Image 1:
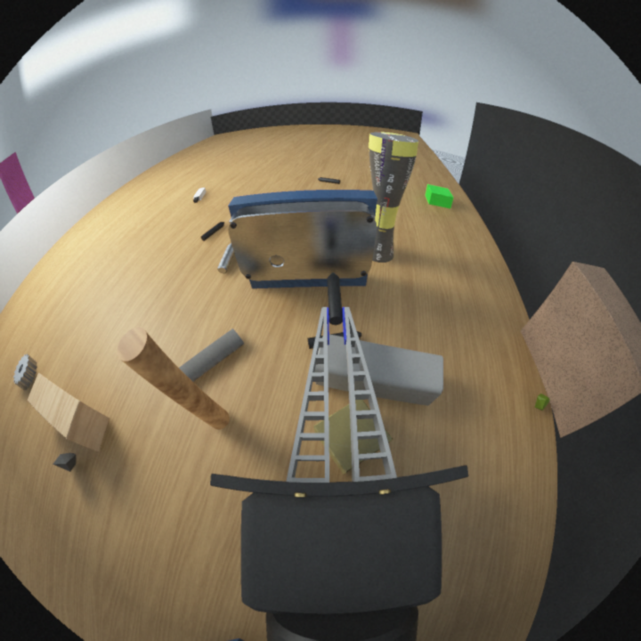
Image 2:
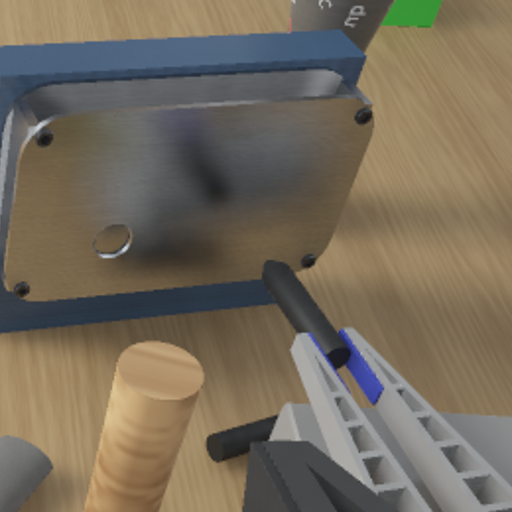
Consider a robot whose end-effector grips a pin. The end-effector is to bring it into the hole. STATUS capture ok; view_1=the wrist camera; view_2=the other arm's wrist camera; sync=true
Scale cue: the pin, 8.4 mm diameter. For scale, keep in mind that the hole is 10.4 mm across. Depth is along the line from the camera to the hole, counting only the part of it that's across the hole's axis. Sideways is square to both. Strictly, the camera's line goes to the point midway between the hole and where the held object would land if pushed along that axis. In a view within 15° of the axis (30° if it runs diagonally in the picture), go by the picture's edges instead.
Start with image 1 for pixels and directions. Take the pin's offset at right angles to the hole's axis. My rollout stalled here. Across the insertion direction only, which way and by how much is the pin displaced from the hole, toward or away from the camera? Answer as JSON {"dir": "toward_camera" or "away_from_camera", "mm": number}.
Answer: {"dir": "toward_camera", "mm": 4.5}
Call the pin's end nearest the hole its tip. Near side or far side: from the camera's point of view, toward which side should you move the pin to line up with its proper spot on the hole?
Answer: Far side
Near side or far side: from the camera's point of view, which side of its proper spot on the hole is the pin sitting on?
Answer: Near side
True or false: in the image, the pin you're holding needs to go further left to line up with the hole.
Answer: True
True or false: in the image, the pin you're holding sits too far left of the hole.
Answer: False
